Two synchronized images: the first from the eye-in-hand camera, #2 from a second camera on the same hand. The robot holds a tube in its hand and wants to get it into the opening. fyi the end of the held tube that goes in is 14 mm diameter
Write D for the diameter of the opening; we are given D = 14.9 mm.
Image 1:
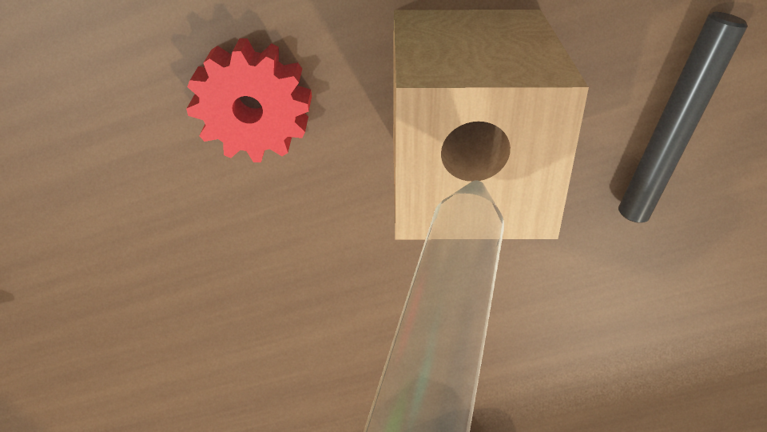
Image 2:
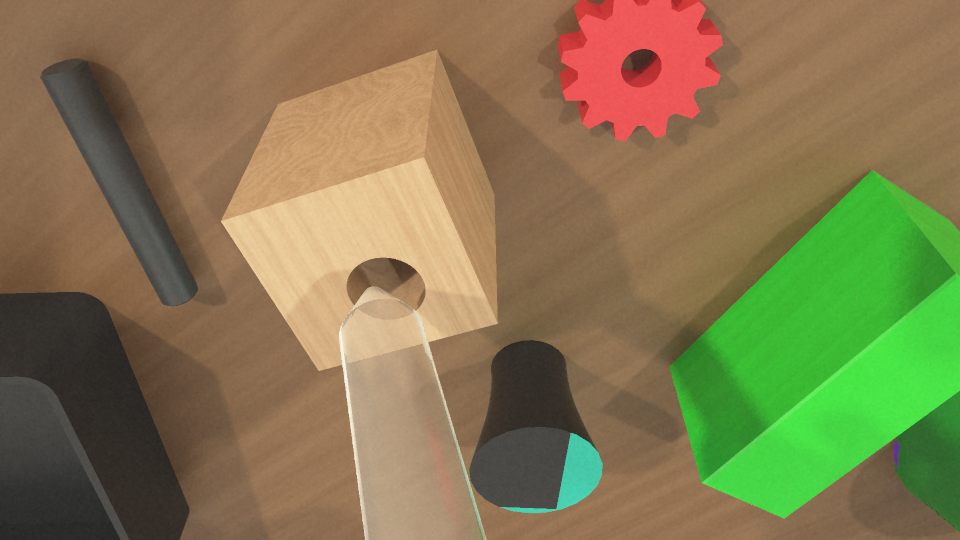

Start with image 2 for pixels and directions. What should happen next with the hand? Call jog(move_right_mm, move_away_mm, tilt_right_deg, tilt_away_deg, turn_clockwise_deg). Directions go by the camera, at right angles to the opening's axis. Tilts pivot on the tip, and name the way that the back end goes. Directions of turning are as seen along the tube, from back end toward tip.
jog(2.2, 3.9, -12, 9, 0)
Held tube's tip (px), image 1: (476, 187)
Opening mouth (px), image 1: (475, 152)
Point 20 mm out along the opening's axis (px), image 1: (487, 205)
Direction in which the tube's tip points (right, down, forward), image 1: [0.25, -0.59, 0.77]
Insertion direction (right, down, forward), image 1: [0.00, -0.59, 0.81]
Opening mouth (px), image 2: (386, 289)
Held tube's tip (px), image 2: (373, 294)
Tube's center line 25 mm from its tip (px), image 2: (391, 380)
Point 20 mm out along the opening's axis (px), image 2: (374, 362)
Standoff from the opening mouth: 7 mm
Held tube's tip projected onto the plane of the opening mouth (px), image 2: (377, 271)
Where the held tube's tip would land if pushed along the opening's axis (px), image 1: (473, 169)

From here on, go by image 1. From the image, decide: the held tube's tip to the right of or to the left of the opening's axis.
Left

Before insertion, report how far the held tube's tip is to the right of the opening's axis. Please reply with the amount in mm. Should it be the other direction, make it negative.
-1
